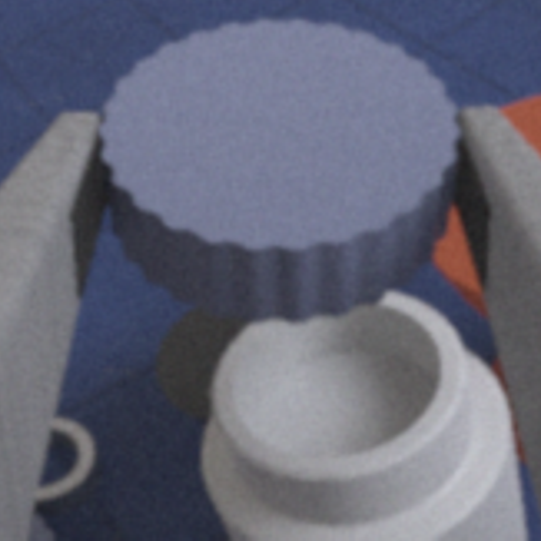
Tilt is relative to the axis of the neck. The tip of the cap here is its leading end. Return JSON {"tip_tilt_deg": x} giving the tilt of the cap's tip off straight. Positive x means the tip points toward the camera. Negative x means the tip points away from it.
{"tip_tilt_deg": -3}
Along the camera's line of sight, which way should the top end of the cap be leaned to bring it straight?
Away from the camera
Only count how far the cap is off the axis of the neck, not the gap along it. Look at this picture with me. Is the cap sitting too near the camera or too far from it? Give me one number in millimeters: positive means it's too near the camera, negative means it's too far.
+2.7 mm
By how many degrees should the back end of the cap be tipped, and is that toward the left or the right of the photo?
10°, toward the left.
